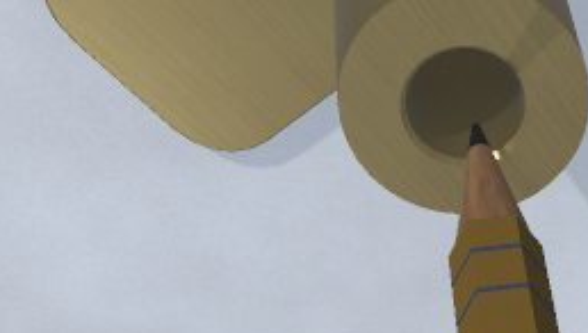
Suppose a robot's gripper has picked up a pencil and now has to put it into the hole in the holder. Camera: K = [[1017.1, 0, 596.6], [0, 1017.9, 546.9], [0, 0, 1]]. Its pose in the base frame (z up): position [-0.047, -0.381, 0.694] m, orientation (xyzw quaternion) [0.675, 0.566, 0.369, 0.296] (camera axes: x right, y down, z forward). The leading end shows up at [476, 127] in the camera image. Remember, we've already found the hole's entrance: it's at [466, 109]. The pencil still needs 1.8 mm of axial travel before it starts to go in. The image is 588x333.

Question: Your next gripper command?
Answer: It's lined up and straight, so push it straight in.
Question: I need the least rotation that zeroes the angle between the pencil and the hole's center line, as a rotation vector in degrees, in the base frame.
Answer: [0, 0, 0]
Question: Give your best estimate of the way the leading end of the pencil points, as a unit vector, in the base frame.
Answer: [0.00, 0.01, -1.00]
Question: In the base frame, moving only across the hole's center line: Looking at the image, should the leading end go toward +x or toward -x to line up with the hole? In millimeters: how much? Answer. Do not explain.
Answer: 1 mm -x
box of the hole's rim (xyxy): [406, 51, 526, 161]
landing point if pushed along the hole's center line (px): [474, 117]
